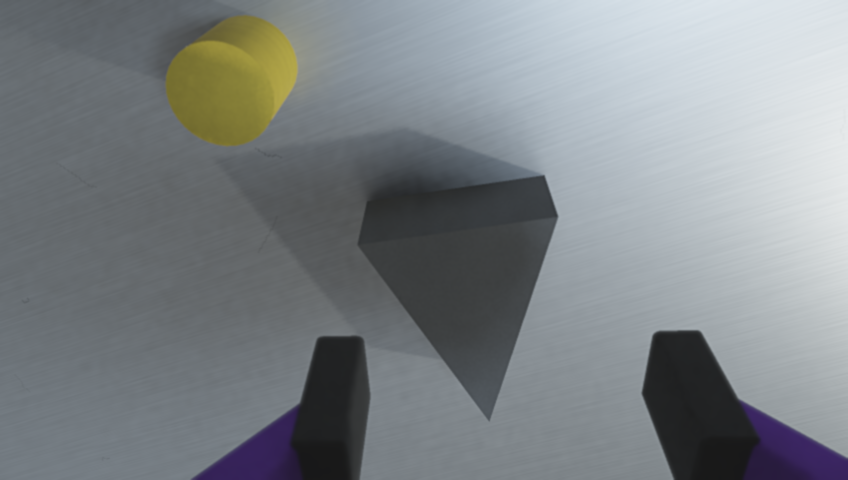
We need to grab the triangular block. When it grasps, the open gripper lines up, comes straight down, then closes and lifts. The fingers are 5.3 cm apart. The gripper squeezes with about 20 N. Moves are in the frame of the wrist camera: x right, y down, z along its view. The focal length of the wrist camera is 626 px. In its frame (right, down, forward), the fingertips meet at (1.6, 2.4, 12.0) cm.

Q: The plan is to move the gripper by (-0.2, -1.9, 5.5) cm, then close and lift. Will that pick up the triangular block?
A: No

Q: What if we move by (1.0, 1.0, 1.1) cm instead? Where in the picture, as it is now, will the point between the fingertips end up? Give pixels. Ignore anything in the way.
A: (546, 403)

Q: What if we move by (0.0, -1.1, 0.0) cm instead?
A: (505, 307)

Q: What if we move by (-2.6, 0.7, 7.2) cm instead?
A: (389, 343)

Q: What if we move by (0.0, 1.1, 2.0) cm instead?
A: (493, 399)

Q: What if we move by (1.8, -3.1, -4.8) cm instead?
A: (717, 182)

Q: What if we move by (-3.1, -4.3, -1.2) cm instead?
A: (333, 128)

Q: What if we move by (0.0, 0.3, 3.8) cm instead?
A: (486, 346)

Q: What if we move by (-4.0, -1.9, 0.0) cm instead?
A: (298, 268)
